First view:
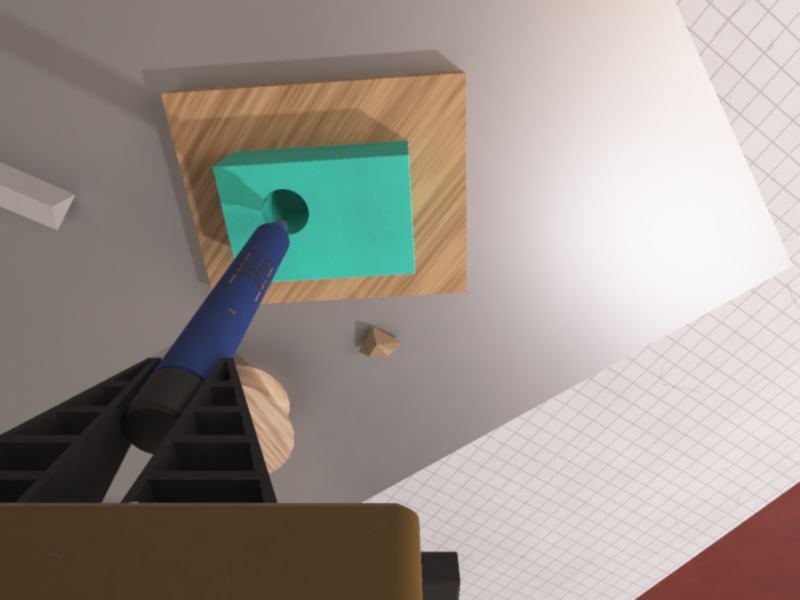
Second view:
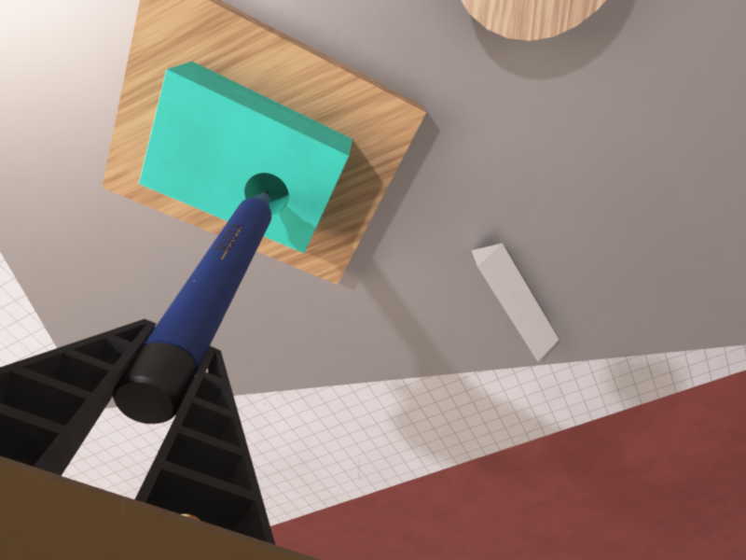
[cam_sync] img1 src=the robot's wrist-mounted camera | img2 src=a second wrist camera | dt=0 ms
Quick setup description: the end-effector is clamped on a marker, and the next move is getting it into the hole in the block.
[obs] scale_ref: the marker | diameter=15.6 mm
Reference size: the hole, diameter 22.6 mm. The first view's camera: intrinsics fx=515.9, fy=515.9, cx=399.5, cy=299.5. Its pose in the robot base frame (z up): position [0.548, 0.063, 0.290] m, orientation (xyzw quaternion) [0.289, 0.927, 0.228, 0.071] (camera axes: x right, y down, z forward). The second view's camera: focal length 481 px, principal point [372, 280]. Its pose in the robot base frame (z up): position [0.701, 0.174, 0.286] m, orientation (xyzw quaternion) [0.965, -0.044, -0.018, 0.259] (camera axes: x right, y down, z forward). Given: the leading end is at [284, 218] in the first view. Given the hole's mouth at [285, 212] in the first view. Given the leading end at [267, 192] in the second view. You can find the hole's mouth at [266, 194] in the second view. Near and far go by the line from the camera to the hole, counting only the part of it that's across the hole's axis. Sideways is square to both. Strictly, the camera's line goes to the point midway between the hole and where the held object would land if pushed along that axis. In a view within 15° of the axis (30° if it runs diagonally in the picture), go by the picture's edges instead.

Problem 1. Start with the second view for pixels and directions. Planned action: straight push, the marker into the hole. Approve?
Yes. It's lined up and straight, so push it straight in.
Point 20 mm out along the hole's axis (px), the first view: [276, 226]
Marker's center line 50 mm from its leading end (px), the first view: [259, 260]
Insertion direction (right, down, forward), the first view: [0.00, -0.46, 0.89]
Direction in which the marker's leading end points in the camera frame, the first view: [0.00, -0.46, 0.89]
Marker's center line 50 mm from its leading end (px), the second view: [243, 234]
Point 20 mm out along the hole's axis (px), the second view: [258, 209]
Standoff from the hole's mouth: 2.2 mm
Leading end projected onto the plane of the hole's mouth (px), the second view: [268, 190]
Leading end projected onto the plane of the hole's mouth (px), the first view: [285, 216]
